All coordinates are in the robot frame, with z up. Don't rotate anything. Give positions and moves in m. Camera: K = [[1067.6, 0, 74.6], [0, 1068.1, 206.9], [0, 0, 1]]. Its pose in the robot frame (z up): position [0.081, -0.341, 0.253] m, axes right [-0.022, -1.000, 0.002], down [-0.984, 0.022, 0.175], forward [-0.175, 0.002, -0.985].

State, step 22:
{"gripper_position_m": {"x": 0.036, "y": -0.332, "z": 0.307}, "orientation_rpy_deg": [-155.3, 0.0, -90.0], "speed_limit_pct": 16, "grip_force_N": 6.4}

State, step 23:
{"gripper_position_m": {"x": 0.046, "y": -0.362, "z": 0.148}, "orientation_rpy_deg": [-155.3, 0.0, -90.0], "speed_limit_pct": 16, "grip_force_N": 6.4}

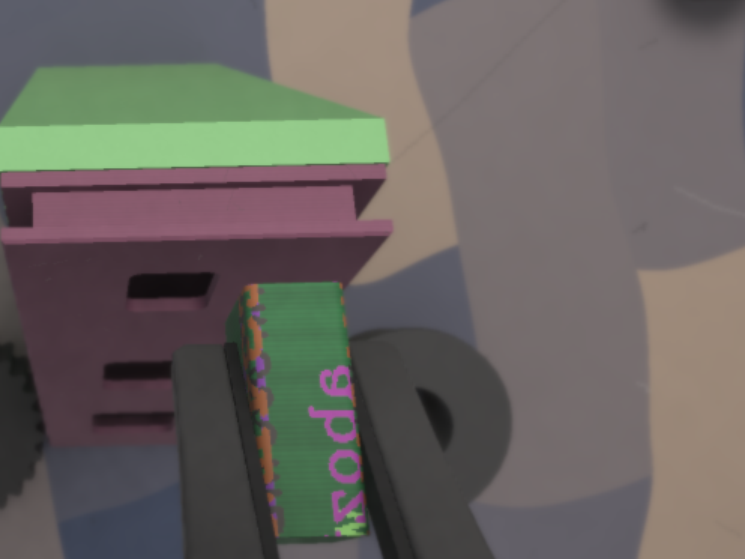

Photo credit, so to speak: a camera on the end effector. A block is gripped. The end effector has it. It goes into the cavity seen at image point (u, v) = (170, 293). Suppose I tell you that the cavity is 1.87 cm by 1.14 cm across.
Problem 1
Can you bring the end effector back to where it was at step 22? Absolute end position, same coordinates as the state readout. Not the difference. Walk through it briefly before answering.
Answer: Now at {"x": 0.046, "y": -0.362, "z": 0.148}
Move by {"x": -0.010, "y": 0.030, "z": 0.159}
x: 0.046 - 0.010 = 0.036
y: -0.362 + 0.030 = -0.332
z: 0.148 + 0.159 = 0.307
Final answer: {"x": 0.036, "y": -0.332, "z": 0.307}

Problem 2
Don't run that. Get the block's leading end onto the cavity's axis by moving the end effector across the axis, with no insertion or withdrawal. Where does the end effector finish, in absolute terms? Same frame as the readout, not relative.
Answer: {"x": 0.031, "y": -0.353, "z": 0.123}
